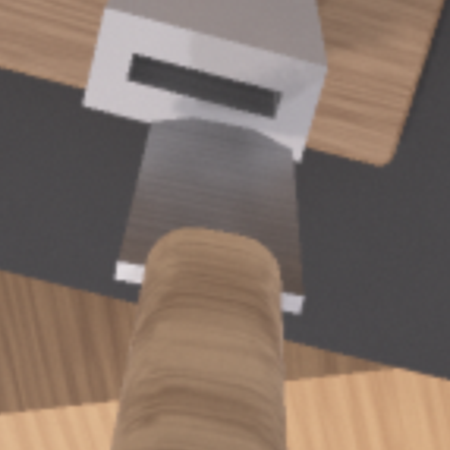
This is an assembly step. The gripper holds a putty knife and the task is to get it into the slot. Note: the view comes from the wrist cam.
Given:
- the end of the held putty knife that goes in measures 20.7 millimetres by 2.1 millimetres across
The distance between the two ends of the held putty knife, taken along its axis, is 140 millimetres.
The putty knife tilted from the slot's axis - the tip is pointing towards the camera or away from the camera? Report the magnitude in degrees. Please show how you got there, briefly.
If it were straight, the putty knife would be seen about 17° from end-on
It's seen about 17° from end-on
Its rear end leans 17 - 17 = 0°
Final answer: 0 degrees

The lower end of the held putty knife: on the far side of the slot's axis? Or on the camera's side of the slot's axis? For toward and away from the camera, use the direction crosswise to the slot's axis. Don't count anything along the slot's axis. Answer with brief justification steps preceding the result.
Tip at (222, 126), slot at (204, 86)
Gap along the axis ≈ 1.9 mm
Pushed straight in, it lands at (222, 122)
Its miss has a component of 33.9 px away from the camera
Scale that way ≈ 6.48 px/mm
Offset = 33.9 / 6.48 = 5.2 mm
Final answer: far side

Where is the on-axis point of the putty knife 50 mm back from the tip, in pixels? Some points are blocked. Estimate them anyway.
(212, 250)

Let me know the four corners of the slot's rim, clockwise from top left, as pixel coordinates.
(133, 52), (282, 92), (274, 119), (126, 80)

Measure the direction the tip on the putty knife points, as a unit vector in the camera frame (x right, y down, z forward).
[0.00, -0.40, 0.92]

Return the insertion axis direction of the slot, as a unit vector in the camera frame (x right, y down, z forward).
[0.00, -0.40, 0.92]

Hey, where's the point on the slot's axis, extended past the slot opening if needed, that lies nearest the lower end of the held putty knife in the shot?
(204, 89)
